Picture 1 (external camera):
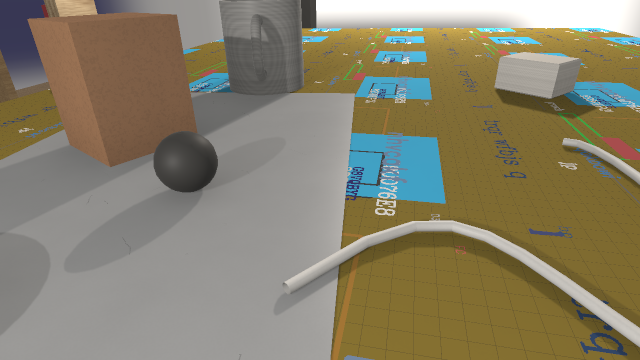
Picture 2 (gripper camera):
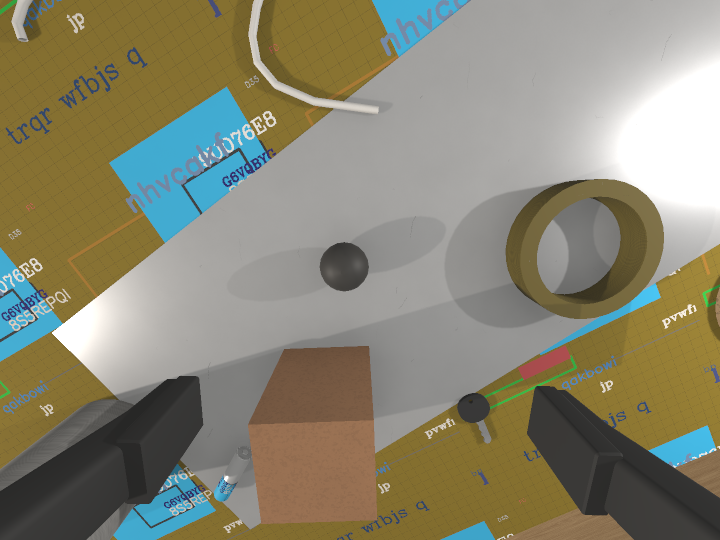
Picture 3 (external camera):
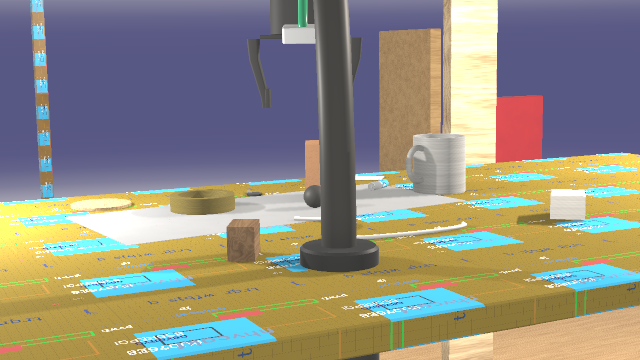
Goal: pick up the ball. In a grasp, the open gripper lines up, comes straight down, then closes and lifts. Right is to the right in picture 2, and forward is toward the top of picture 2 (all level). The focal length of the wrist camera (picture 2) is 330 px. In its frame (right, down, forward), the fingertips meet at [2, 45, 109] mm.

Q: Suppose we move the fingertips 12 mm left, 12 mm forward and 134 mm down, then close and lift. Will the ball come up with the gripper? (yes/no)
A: yes
